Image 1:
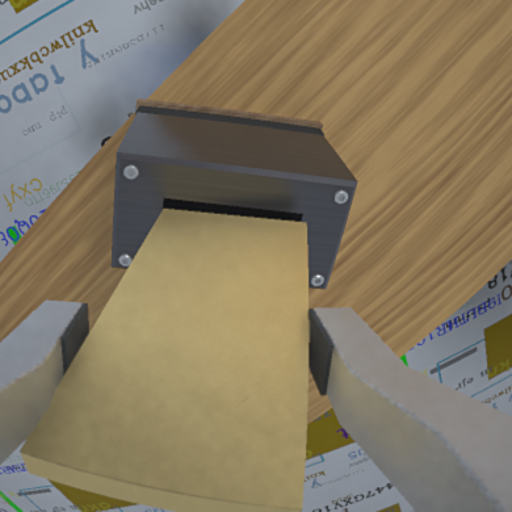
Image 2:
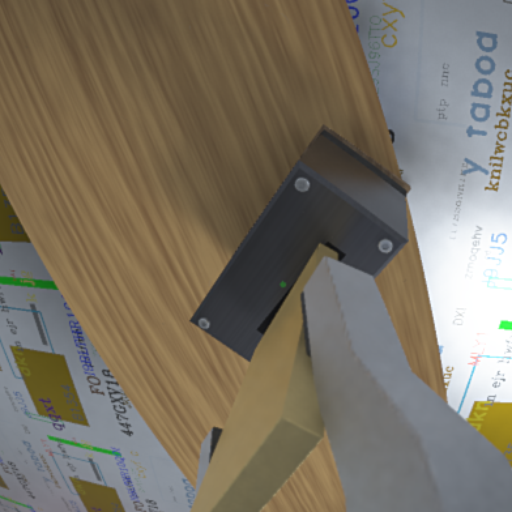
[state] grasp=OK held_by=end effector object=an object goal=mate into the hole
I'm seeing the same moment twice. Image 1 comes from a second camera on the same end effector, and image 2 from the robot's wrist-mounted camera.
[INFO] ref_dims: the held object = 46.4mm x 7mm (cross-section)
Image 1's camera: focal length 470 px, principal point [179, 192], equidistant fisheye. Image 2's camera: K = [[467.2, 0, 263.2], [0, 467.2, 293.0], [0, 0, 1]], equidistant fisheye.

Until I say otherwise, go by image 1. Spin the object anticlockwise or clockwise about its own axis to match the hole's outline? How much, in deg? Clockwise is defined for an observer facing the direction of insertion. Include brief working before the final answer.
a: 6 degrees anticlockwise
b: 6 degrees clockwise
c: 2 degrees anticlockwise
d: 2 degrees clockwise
Across its tip, its midline runs from [164, 217] to [305, 232]
Matched to the hole, that would run from [164, 211] to [304, 238]
So it's rolled about 6° anticlockwise
=> b
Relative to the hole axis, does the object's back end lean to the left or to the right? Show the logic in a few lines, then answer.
Tip at [233, 225]
50 mm back along its center line: [206, 322]
If it were straight, that would be at [244, 327]
The difference has a component of 37.0 px to the left
At about 4.32 px/mm, that's 37.0 / 4.32 = 8.6 mm
Its back end leans asin(8.6 / 50) = 10° that way, so its tip points to the right
=> Left
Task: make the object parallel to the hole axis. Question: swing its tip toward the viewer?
Yes
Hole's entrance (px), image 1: [232, 216]
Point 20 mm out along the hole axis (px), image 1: [236, 247]
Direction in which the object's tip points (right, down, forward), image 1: [0.22, -0.39, 0.89]
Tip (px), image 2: [294, 303]
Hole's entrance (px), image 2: [298, 294]
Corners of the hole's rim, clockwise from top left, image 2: [327, 241], [346, 254], [272, 341], [256, 329]
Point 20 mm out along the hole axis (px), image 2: [286, 324]
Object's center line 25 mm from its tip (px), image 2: [286, 334]
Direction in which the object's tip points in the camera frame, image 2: [0.17, -0.35, 0.92]
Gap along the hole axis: 6.1 mm
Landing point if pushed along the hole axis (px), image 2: [298, 294]
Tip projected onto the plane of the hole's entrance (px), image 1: [232, 216]
